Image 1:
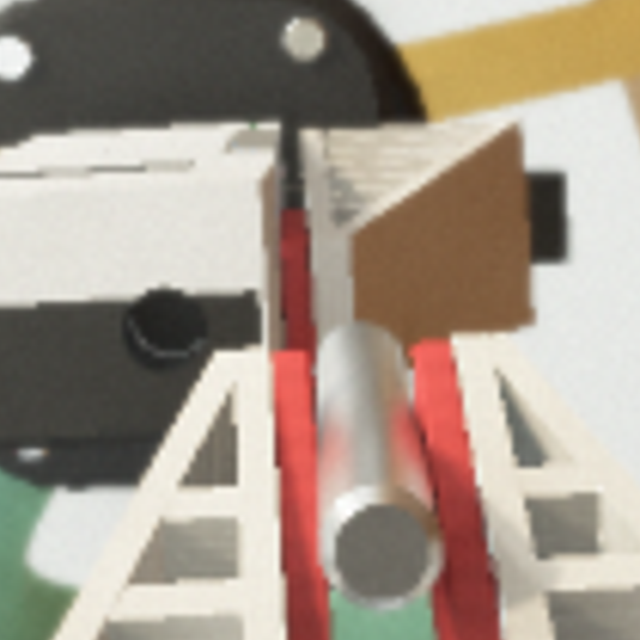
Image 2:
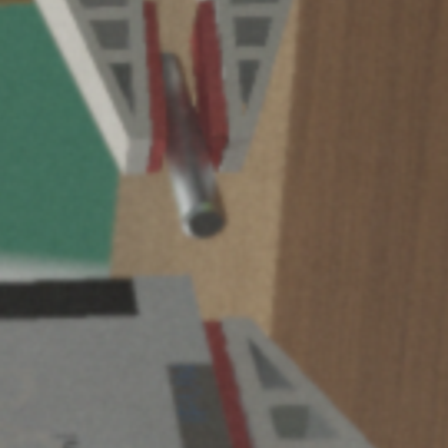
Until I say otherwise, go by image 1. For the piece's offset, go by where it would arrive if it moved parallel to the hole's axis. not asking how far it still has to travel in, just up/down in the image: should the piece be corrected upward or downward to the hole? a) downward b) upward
a

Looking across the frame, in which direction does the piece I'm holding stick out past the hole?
To the right.

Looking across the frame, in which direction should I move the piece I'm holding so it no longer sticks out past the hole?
To the left.

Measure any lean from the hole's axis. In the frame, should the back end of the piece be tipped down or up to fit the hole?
up

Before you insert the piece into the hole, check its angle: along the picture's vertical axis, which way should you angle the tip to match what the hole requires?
Down

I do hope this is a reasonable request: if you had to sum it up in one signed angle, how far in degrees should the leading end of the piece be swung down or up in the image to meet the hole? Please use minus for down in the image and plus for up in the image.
-2°
